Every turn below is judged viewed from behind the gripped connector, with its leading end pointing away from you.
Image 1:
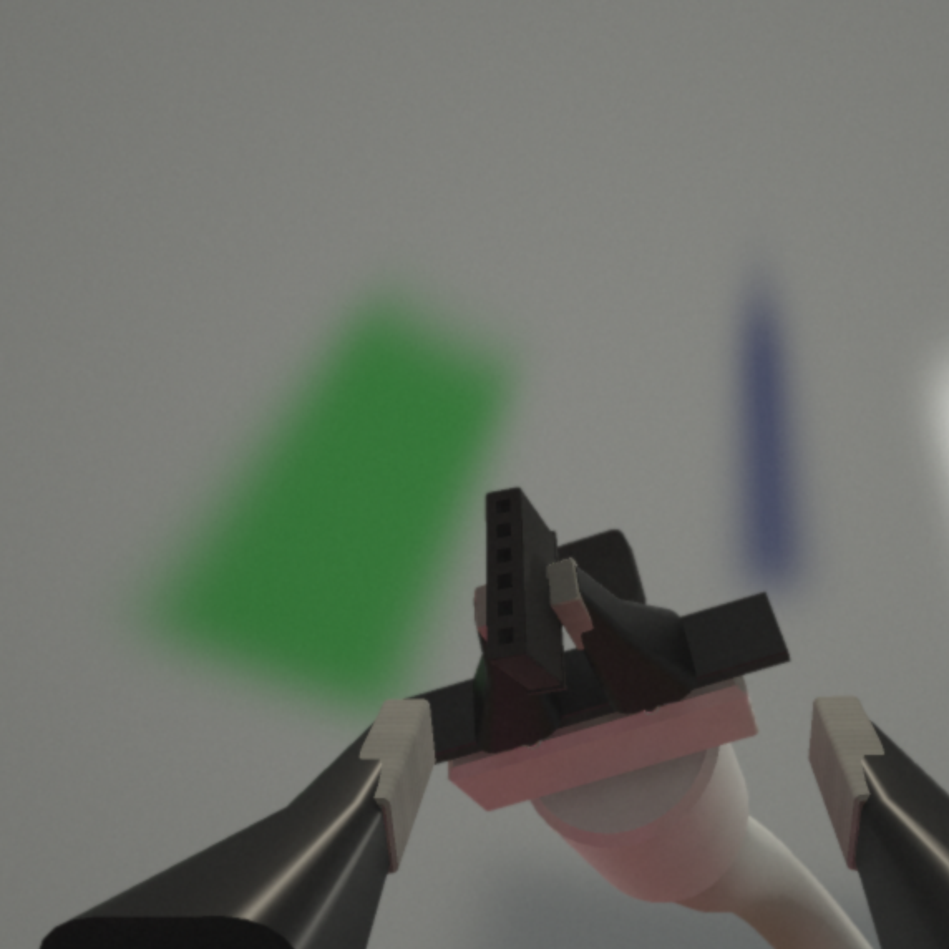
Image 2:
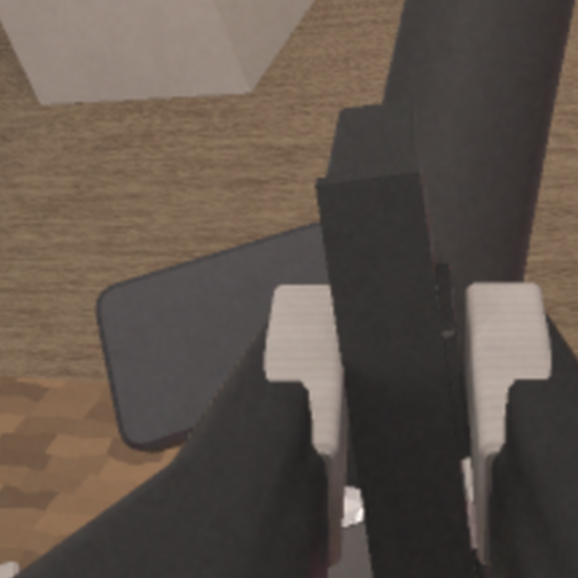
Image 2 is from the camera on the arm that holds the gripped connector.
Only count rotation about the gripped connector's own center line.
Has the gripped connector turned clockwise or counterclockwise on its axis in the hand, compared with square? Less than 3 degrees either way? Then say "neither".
counterclockwise
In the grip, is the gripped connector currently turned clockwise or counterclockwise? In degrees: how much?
counterclockwise, 7 degrees
